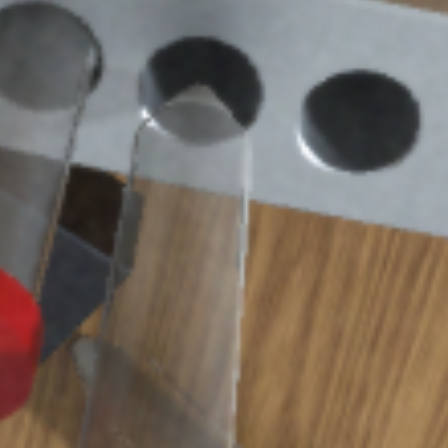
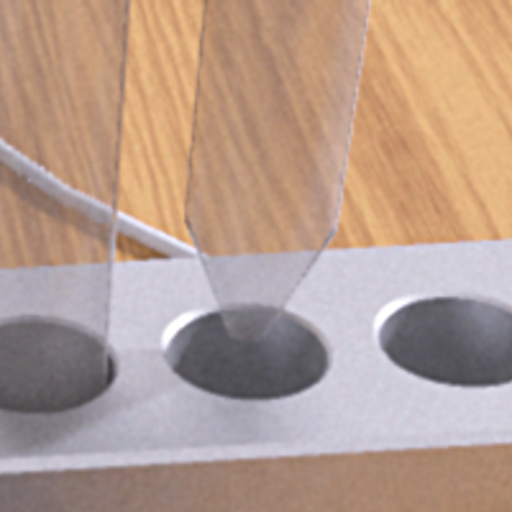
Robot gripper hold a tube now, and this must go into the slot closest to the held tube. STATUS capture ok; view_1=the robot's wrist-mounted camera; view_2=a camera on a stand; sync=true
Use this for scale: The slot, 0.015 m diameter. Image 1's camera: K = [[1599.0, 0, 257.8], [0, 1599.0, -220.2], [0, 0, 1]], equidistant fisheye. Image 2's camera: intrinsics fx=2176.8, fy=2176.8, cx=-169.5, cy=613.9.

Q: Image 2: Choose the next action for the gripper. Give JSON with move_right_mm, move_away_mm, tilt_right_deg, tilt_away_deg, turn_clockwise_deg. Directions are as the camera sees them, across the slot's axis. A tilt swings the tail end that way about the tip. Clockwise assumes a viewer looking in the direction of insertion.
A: {"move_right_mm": 0.2, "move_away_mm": -0.4, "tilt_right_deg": 0, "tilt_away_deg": 0, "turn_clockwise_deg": 0}
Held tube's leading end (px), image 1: [199, 96]
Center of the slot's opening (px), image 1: [200, 92]
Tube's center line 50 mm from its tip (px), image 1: [165, 367]
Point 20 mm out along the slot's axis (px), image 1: [188, 184]
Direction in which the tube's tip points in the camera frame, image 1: [0.03, -0.35, 0.94]
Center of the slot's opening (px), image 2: [247, 350]
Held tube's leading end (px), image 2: [246, 331]
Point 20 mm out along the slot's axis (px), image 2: [269, 161]
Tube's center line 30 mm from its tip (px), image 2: [282, 35]
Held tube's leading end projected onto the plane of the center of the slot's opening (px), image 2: [245, 347]
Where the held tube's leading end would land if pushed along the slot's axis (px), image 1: [200, 88]
